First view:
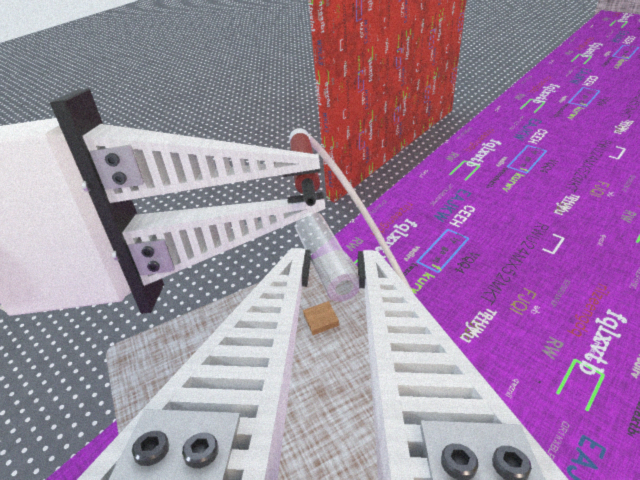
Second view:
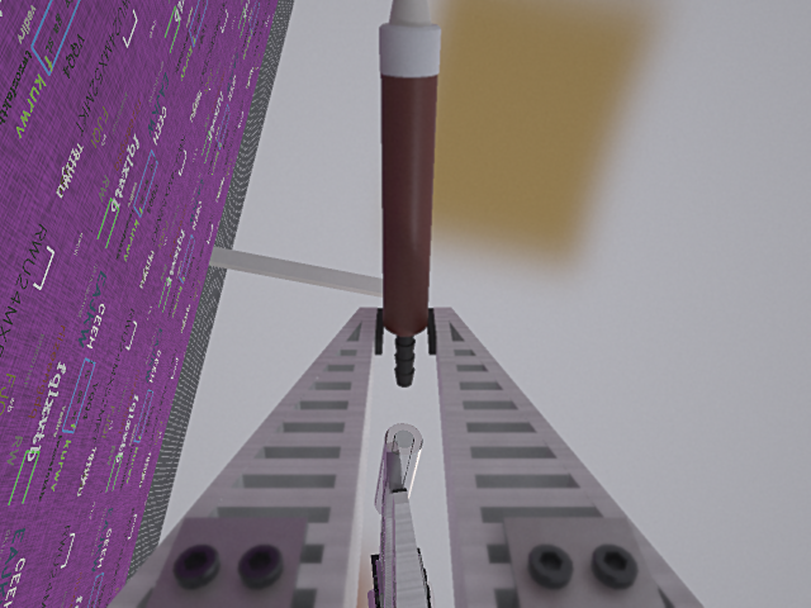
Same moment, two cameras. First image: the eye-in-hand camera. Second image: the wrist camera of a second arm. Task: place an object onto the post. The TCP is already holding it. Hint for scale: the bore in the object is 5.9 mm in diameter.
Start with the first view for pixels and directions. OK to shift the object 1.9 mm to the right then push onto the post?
No. Swing the object's back end 11° to the left and 6° nearer to the camera, pivoting on its leading end. Then make that move, and push it straight on.

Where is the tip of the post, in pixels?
(310, 201)

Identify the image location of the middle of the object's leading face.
(309, 223)

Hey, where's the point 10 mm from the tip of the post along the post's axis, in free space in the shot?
(312, 212)

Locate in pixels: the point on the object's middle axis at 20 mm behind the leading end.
(326, 254)

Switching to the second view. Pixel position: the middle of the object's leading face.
(404, 438)

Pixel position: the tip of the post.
(404, 382)

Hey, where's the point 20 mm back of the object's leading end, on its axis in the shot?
(396, 474)

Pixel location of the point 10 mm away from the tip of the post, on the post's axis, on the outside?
(403, 410)

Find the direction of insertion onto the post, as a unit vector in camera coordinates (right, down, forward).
[0.01, -0.85, -0.52]

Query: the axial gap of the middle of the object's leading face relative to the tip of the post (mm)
19.4 mm

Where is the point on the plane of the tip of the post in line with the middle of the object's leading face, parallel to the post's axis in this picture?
(404, 386)

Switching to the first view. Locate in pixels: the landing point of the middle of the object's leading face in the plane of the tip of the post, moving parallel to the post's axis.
(306, 201)
